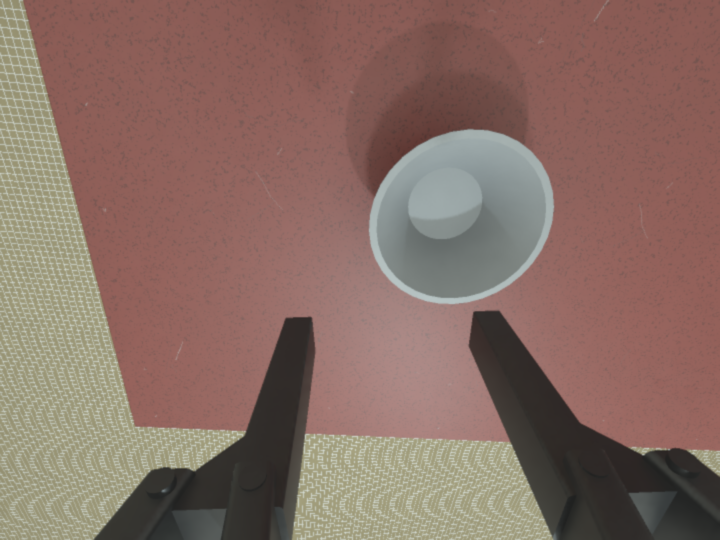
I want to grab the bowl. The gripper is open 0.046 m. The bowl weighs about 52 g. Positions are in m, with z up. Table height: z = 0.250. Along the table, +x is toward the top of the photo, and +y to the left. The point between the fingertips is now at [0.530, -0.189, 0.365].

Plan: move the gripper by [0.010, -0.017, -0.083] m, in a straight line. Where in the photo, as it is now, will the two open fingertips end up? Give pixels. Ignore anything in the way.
[363, 210] and [460, 207]

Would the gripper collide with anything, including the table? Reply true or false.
false
